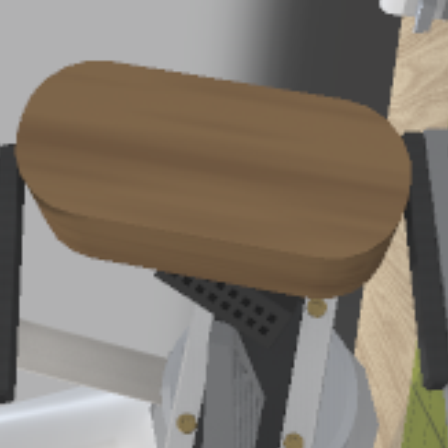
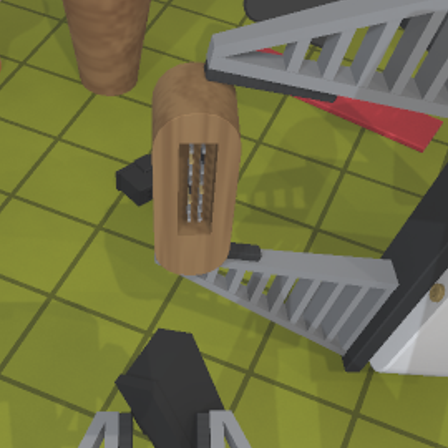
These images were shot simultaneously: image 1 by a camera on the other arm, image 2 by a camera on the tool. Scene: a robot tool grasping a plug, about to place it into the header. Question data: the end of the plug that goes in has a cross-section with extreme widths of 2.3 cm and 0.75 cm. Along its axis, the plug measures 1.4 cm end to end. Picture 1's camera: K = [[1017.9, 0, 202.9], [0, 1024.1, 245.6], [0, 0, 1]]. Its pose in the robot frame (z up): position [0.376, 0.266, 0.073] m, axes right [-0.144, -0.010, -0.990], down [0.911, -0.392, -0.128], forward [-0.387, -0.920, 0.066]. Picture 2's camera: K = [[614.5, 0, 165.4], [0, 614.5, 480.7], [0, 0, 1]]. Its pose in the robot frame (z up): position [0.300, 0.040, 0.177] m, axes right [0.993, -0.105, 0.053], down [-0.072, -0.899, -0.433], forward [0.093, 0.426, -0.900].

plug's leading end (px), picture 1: (222, 295)
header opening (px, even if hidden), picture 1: (186, 204)
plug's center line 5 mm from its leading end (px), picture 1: (226, 287)
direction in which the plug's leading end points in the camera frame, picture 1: [-0.16, 0.22, -0.96]
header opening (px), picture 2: (196, 193)
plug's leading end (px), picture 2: (195, 373)
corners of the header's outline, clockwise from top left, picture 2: (178, 143), (218, 143), (210, 234), (177, 235)
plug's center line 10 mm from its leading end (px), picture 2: (169, 412)
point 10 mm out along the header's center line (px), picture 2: (197, 226)
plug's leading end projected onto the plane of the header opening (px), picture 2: (188, 206)
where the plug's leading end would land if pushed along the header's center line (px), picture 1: (216, 198)

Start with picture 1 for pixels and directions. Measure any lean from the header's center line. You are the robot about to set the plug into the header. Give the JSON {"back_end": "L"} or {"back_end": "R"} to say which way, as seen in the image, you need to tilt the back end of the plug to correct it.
{"back_end": "L"}

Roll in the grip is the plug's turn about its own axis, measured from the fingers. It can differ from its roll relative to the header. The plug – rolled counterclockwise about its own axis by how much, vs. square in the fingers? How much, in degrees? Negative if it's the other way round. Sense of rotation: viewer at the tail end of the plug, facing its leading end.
24

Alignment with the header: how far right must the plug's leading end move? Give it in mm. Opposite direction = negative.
-4

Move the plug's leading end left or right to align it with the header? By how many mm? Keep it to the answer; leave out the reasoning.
left, 4 mm

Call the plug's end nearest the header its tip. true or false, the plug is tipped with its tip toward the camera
true

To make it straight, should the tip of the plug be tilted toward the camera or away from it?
The tip should be tilted 30° away from the camera.

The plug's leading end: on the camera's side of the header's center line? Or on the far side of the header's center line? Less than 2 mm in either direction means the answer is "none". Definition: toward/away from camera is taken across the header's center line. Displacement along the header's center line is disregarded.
none

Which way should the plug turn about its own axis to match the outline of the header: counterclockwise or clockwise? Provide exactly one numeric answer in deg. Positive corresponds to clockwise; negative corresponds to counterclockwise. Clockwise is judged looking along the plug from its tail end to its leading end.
23

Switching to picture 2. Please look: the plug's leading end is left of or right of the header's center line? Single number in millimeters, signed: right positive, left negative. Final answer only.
-2

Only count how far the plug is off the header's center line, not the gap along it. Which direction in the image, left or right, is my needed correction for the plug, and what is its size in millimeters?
Right, 2 mm
